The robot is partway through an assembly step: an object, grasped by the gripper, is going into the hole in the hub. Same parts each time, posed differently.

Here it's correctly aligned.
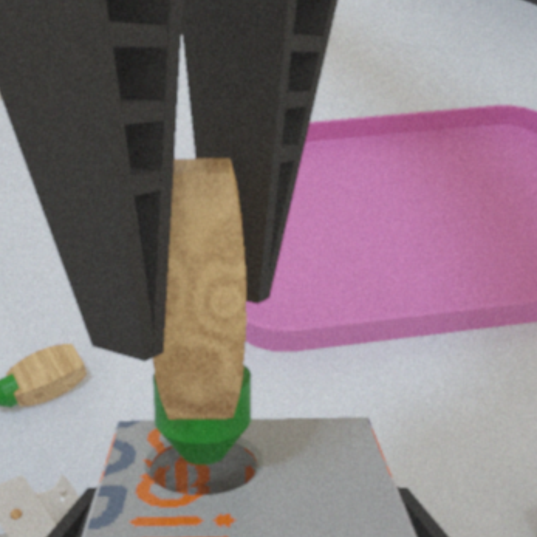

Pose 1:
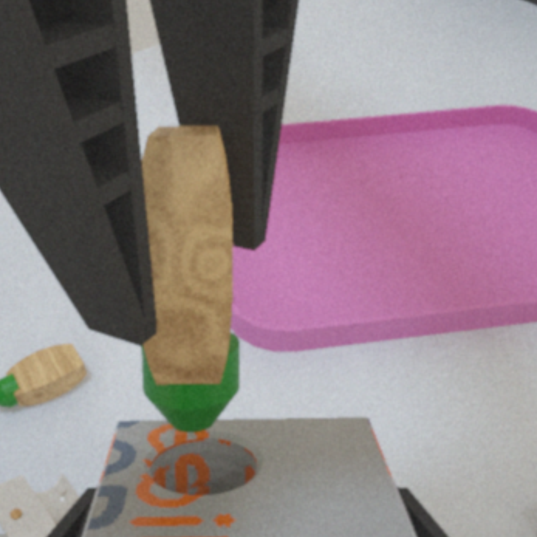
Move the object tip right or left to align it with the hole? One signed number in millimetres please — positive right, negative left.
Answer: 1.5
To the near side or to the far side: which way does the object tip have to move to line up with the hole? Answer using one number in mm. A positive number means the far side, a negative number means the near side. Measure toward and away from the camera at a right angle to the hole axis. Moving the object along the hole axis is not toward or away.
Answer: -1.4
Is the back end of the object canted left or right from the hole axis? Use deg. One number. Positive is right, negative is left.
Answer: 0
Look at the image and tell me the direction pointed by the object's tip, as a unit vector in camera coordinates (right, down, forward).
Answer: [0.00, 0.97, 0.25]

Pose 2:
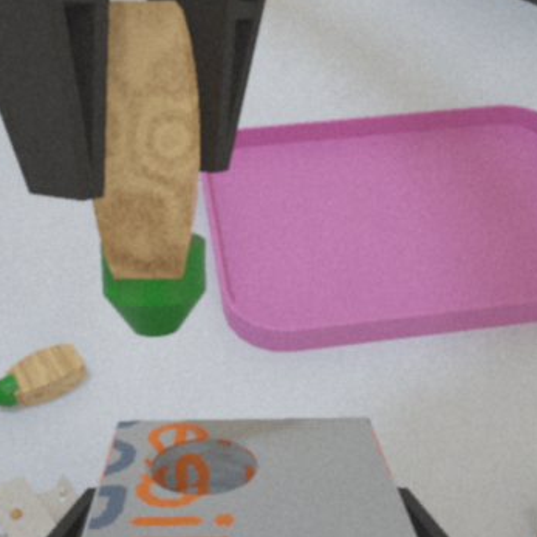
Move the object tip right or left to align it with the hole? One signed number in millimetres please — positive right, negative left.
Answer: 6.1
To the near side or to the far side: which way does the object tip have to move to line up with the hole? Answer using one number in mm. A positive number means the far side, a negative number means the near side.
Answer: 0.4
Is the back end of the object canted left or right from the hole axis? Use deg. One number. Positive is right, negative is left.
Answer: 0
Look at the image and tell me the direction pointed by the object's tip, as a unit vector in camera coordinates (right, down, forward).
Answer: [0.00, 0.97, 0.25]

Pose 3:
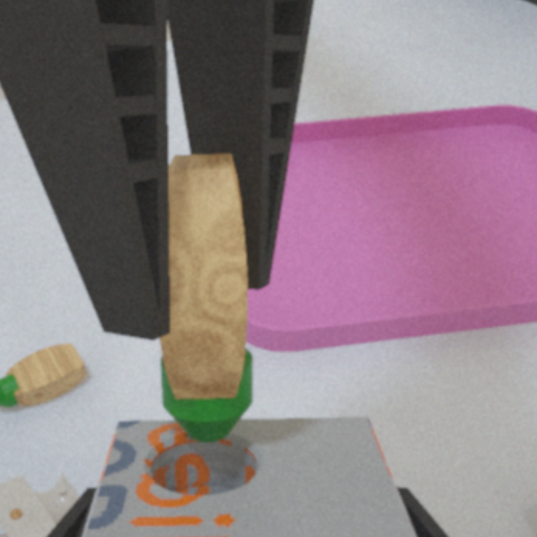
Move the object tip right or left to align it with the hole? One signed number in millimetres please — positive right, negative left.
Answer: -0.8
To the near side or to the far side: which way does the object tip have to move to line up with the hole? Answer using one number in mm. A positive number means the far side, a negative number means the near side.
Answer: -6.6
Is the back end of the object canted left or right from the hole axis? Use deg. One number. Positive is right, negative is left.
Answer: -1
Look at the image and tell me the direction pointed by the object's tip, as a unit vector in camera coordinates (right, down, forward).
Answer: [0.01, 0.96, 0.27]

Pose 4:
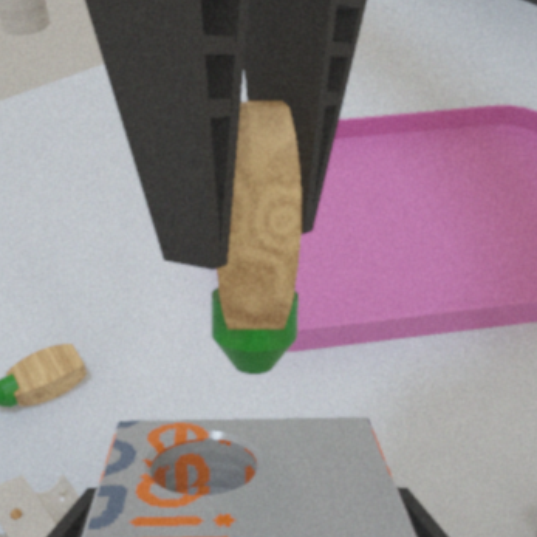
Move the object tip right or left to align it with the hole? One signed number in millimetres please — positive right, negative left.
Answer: -7.8
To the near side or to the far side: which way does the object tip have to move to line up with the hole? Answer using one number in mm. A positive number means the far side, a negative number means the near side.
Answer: -14.6
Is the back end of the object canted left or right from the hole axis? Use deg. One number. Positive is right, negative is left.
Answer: 1
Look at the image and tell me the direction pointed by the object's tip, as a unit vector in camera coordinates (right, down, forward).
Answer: [-0.01, 0.96, 0.26]

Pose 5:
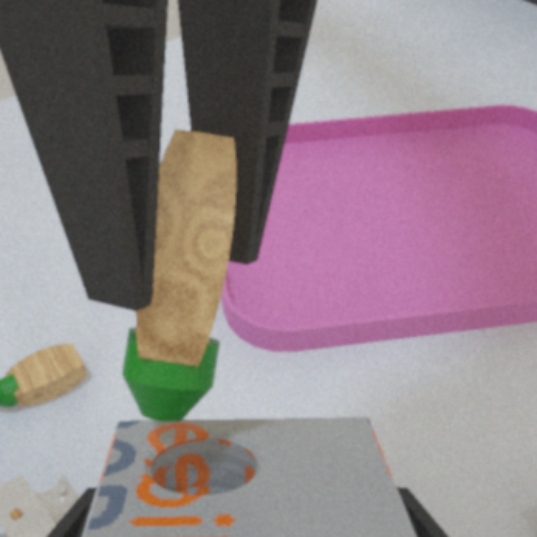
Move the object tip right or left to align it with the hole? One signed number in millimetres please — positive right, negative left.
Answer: 6.0
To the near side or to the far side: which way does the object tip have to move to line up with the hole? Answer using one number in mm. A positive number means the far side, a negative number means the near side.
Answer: -5.2
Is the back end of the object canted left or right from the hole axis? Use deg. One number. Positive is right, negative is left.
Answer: 11
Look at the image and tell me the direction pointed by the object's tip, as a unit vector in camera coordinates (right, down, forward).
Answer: [-0.15, 0.99, -0.02]

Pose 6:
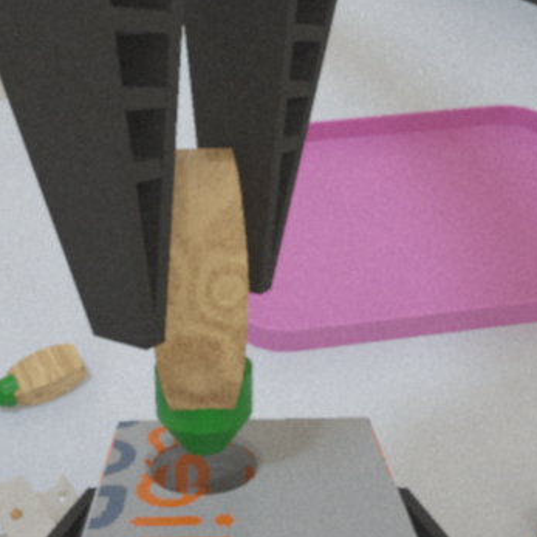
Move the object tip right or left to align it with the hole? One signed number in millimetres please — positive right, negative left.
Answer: -0.2
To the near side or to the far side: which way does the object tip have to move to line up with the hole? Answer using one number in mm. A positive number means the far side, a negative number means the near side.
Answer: 0.0
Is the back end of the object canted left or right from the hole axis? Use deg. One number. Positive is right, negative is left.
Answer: 0
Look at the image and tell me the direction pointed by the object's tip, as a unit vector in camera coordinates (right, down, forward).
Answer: [0.00, 0.97, 0.25]

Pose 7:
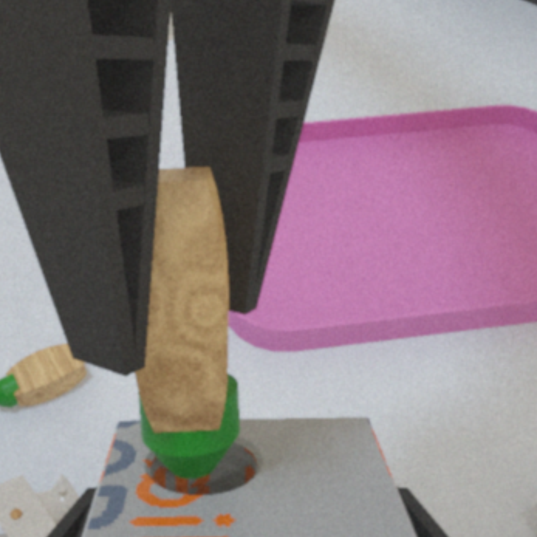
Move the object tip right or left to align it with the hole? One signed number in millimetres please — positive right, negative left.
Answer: 1.6
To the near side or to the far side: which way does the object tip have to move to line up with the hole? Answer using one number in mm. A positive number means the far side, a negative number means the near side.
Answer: 2.0
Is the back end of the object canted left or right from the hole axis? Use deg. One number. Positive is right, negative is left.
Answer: -2
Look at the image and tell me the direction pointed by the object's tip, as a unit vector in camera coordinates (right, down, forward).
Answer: [0.04, 0.97, 0.23]
